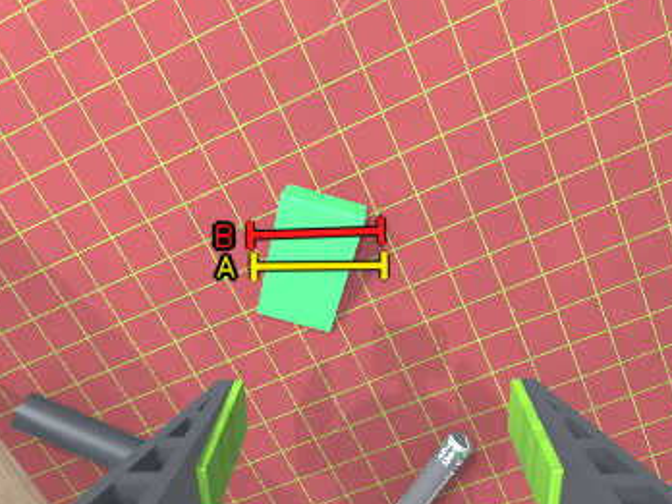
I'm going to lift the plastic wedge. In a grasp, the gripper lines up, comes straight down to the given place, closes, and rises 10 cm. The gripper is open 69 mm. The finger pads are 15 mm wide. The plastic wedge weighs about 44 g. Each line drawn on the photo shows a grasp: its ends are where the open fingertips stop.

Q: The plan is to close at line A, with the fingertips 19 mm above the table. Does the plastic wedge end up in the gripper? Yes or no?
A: No
